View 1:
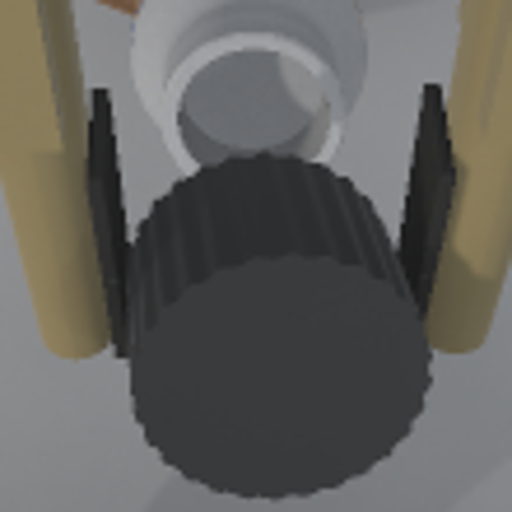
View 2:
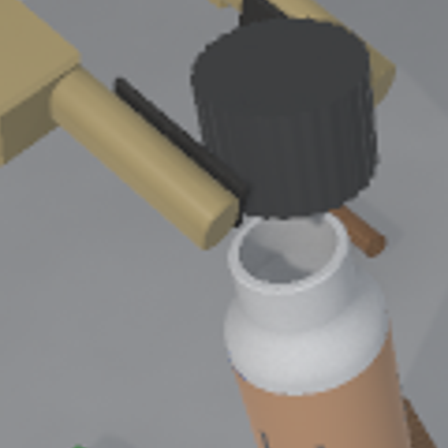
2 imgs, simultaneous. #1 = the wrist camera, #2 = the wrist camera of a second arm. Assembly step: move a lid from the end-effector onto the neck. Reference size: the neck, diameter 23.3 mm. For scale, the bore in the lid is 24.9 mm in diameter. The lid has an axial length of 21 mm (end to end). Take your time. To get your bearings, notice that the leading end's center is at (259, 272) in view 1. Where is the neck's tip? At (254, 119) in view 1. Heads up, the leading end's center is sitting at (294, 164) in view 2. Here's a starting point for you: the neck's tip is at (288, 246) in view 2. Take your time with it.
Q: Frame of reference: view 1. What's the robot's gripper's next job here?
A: Swing the lid's tail end 5 degrees left, pivoting on its leading end. Shift the lid 0.6 mm right and 7.4 mm closer to the camera. Then push it straight on.

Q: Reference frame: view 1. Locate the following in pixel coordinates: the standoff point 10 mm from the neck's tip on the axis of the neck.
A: (256, 153)

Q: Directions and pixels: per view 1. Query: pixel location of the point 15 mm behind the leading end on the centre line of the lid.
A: (275, 349)

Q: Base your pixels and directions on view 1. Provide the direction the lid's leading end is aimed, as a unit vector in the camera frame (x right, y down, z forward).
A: [-0.06, -0.67, 0.74]

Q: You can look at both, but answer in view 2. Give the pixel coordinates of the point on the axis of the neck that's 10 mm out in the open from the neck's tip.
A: (279, 209)

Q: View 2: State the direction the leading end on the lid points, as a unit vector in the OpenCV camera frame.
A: [0.03, 0.80, 0.59]

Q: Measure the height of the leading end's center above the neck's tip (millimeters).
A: 25.0

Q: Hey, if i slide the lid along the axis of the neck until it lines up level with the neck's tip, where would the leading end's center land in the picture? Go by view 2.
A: (316, 262)

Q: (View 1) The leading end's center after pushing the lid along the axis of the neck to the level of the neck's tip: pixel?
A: (253, 171)
